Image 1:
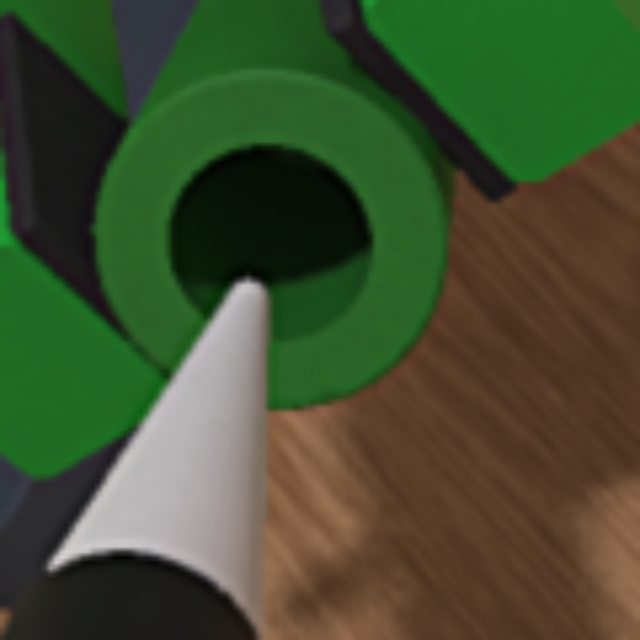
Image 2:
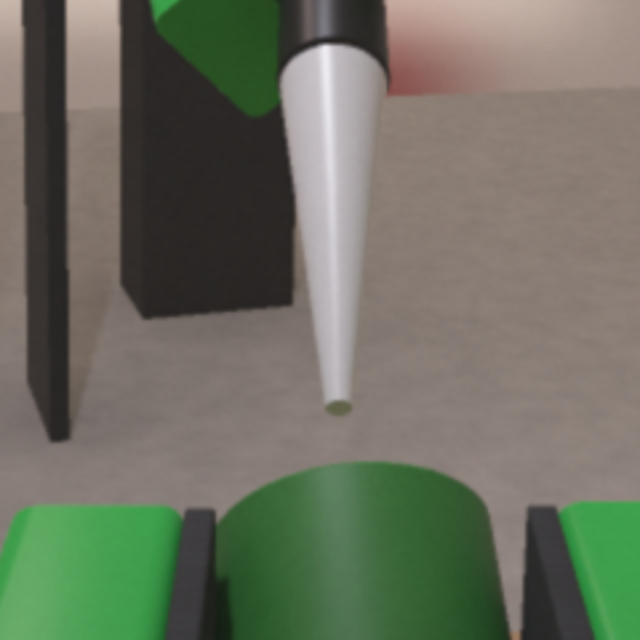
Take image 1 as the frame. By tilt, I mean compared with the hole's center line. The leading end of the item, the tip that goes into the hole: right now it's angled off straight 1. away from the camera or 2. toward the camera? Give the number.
2

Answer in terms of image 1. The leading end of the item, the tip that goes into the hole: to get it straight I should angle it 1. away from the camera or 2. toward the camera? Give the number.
1

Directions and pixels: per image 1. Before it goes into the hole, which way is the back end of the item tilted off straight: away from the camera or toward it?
The back end is tilted 5° away from the camera.
